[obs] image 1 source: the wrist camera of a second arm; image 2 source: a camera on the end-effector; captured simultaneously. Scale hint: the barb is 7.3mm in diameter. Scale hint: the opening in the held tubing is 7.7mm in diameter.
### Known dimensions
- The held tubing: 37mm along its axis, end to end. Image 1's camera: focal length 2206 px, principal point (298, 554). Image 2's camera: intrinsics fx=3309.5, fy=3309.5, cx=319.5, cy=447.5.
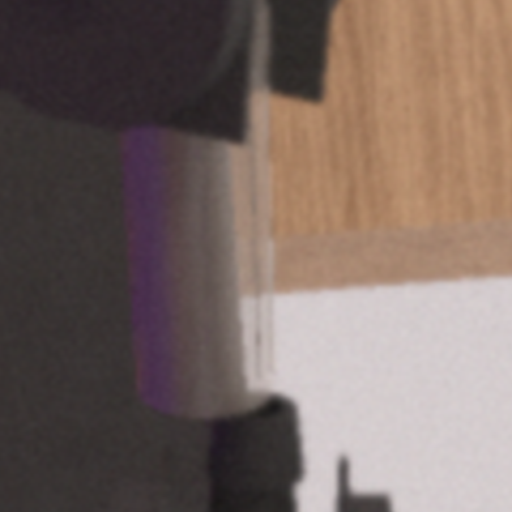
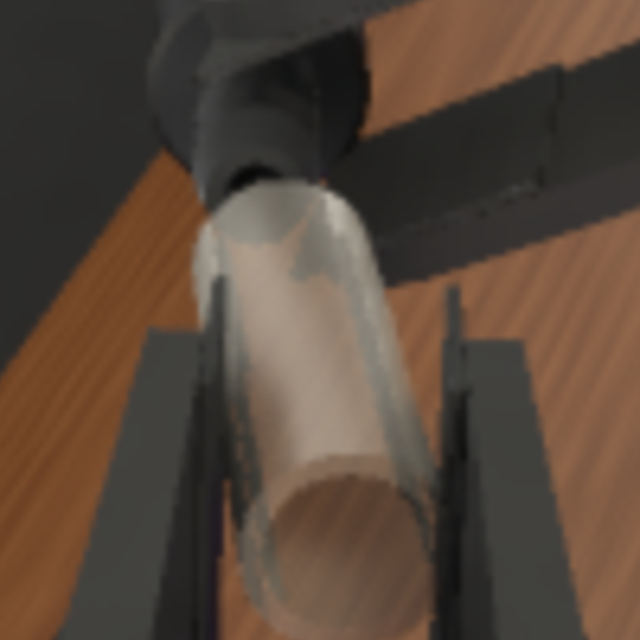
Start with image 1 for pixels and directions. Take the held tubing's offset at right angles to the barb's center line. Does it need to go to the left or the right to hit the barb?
right

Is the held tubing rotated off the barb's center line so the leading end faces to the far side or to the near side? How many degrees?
Far side, 3 degrees

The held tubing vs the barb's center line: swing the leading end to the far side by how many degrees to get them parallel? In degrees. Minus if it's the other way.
-3

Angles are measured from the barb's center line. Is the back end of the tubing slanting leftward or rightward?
It slants leftward.

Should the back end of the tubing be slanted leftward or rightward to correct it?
It should be slanted rightward.

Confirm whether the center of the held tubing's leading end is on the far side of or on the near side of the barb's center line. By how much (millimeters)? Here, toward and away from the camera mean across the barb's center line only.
Far side, 0.2 mm
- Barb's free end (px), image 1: (258, 406)
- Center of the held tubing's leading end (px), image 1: (206, 388)
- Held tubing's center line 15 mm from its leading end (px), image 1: (197, 189)
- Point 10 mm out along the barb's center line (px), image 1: (265, 274)
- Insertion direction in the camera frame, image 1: [-0.05, 0.87, 0.49]
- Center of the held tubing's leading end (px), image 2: (282, 263)
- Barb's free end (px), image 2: (256, 196)
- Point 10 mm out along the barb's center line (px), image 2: (256, 253)
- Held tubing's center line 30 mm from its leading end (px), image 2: (333, 492)
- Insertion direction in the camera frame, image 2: [-0.01, -0.36, 0.93]
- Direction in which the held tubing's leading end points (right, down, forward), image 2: [-0.09, -0.40, 0.91]
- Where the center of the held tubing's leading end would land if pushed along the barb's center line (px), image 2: (282, 257)
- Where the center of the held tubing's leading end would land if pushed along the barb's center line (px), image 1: (206, 402)

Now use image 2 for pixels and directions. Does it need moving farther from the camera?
No.

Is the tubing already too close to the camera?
No

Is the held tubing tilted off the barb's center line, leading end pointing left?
Yes
